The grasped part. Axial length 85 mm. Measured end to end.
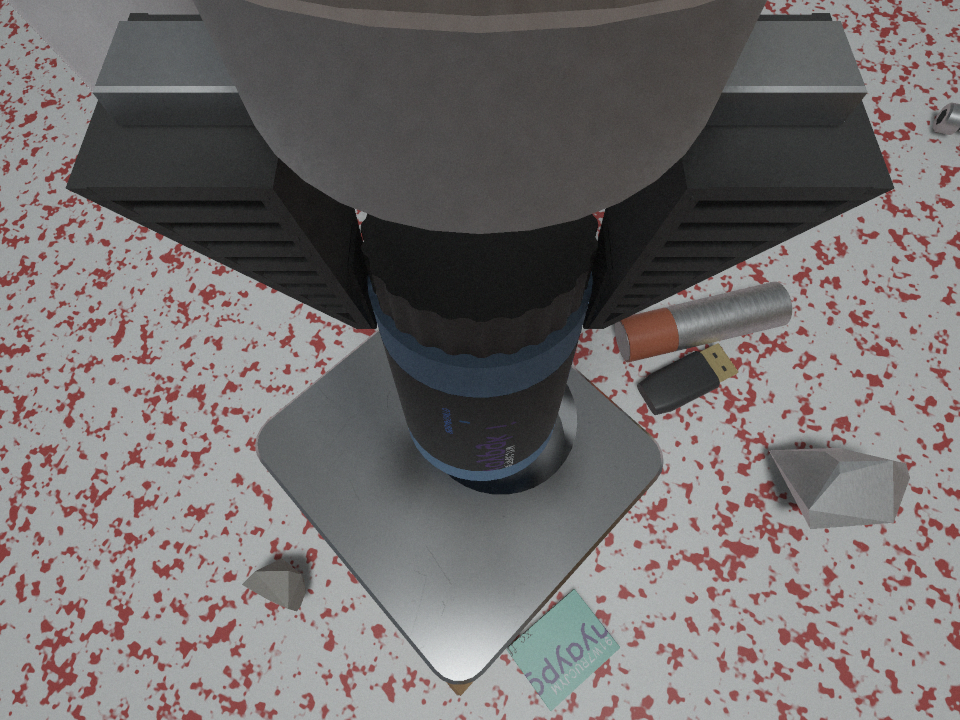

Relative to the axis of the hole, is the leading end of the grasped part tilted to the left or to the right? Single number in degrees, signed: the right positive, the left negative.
+1

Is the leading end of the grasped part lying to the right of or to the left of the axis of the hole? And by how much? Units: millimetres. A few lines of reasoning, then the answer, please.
Leading end at (481, 411), hole at (499, 416)
Gap along the axis ≈ 6.2 mm
Pushed straight in, it lands at (481, 416)
Its miss has a component of 18.7 px to the left
Scale that way ≈ 2.93 px/mm
Offset = 18.7 / 2.93 = 6.4 mm
Final answer: Left, 6.4 mm

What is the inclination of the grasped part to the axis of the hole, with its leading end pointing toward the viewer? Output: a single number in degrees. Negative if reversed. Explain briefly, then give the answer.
Leading end at (481, 411)
50 mm back along its center line: (480, 325)
If it were straight, that would be at (481, 350)
The difference has a component of 26.0 px away from the viewer
At about 3.66 px/mm, that's 26.0 / 3.66 = 7.1 mm
Its tail end leans asin(7.1 / 50) = 8° that way, so its leading end points toward the viewer
Final answer: +8

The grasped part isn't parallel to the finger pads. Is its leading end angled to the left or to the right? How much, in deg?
0°

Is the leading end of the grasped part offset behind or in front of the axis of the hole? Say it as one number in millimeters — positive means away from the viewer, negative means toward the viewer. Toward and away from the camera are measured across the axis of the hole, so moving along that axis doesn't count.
-0.6
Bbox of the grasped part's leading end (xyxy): [413, 353, 548, 476]
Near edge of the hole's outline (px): (495, 494)
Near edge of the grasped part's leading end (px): (476, 476)
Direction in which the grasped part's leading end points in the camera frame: [0.01, 0.51, 0.86]
